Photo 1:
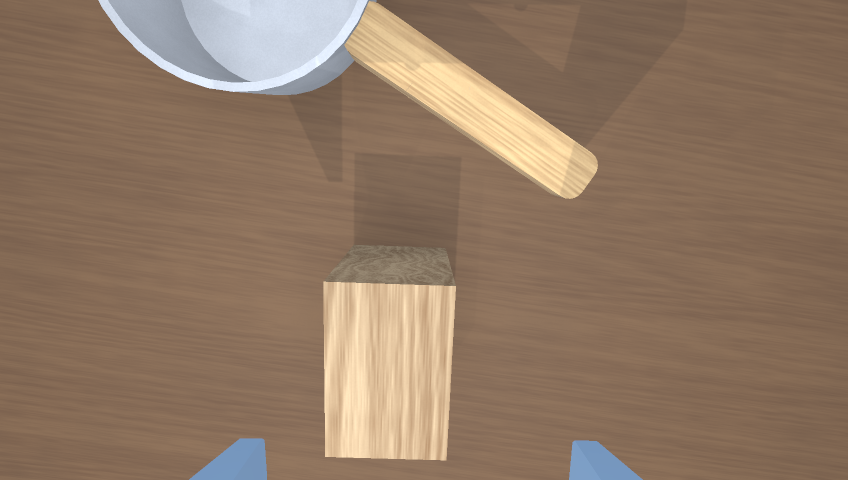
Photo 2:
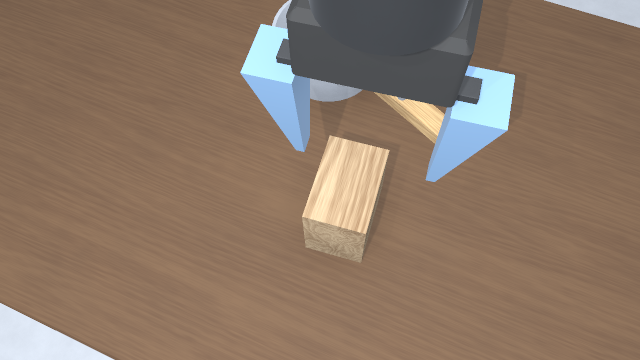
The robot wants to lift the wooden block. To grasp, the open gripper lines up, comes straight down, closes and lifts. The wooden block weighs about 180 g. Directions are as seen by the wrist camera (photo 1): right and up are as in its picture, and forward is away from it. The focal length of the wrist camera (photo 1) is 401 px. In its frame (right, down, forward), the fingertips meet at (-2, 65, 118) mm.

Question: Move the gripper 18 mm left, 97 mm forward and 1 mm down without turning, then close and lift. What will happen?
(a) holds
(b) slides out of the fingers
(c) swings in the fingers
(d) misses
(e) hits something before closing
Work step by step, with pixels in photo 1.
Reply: Open fingertips: (302, 362) and (470, 363)
Their height above the table: 24 mm
Way in: clear.
The fingers overlap it by 47 mm from their tips.
Width at the pads: 52 mm
Once gripped, the pads press on it head-on.
Weight: about 180 g
Center of mass: (393, 337), 20 mm horizontally from the middle of where it's gripped
The pads can hold that.
Answer: a

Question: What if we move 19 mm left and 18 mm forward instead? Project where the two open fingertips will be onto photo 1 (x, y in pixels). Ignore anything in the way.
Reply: (231, 430) and (496, 432)

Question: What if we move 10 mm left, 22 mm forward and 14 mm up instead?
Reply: (260, 384) and (518, 386)

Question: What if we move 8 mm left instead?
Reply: (238, 458) and (543, 460)
